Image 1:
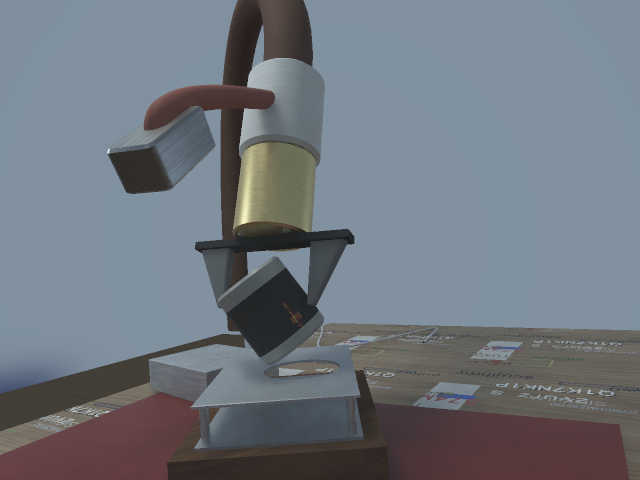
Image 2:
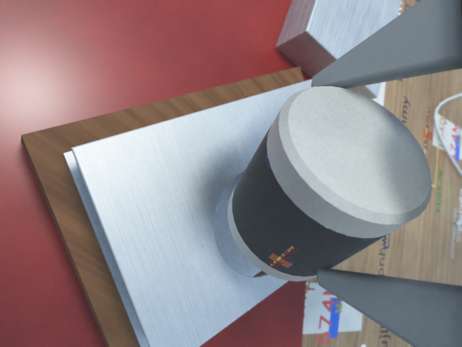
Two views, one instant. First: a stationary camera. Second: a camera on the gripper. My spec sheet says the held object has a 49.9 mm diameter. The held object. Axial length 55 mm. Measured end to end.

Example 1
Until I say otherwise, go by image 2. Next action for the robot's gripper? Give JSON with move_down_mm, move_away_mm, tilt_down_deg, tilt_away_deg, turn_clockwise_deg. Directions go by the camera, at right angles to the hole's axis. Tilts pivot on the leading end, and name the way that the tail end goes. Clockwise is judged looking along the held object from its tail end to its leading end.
{"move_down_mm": 1.2, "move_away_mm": 2.3, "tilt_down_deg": 28, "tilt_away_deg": 19, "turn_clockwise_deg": 0}
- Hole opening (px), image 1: [301, 368]
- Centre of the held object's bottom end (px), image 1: [296, 342]
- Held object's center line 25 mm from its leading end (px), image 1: [273, 312]
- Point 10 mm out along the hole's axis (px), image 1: [300, 353]
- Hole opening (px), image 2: [260, 222]
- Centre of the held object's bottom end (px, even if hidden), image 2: [283, 222]
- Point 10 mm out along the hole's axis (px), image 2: [274, 224]
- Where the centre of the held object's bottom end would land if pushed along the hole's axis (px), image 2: [256, 219]
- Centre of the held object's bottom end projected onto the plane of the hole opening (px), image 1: [298, 369]
